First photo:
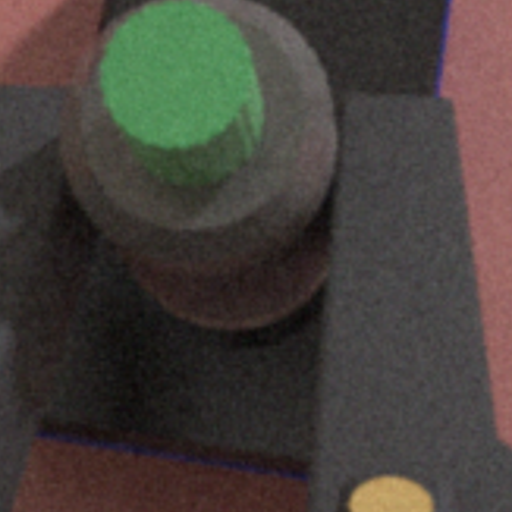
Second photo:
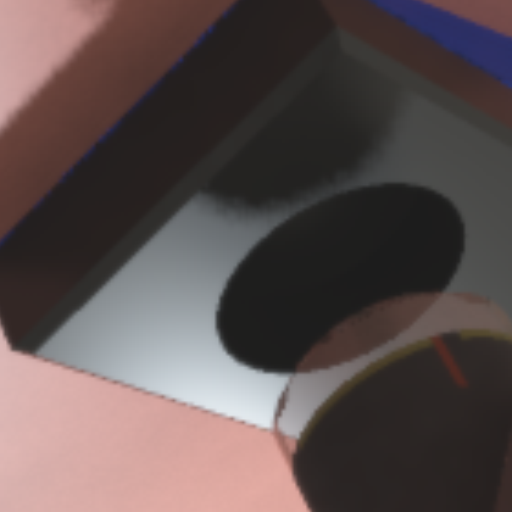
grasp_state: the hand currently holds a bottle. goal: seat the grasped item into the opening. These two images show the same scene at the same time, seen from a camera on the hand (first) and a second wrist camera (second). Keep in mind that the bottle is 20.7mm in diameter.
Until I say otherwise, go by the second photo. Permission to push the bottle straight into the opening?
Yes. It's lined up and straight, so guide it straight in.
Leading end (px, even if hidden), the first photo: (235, 219)
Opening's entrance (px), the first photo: (240, 235)
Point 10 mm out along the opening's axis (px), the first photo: (231, 215)
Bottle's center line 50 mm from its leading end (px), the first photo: (179, 80)
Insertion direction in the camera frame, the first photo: [0.04, 0.40, 0.92]
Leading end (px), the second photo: (385, 365)
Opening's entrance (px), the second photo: (343, 281)
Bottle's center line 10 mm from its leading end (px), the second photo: (438, 460)
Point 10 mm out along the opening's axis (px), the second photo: (393, 370)
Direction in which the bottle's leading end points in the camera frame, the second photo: [-0.47, -0.68, 0.57]
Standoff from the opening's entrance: 9.2 mm
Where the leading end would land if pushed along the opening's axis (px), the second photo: (339, 283)
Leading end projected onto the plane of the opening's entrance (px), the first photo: (242, 237)

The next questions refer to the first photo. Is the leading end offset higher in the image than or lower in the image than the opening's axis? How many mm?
Lower, 0.2 mm
